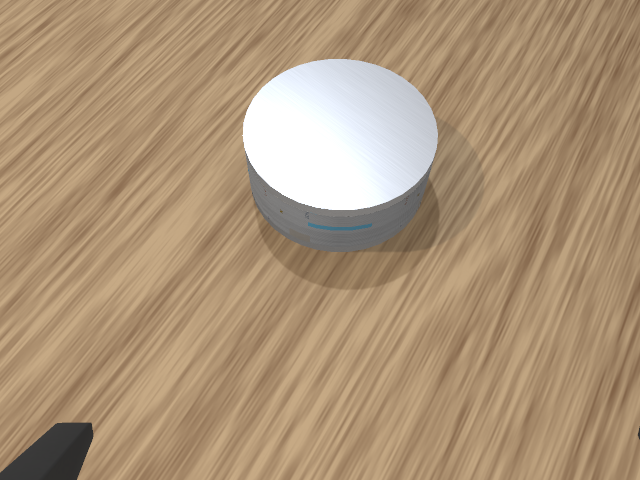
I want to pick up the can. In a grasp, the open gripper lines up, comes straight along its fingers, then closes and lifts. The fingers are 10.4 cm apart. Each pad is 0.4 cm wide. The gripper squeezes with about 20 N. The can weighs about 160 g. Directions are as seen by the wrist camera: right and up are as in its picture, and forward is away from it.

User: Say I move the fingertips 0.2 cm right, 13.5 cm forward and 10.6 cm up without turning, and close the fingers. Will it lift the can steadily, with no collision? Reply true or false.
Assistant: false
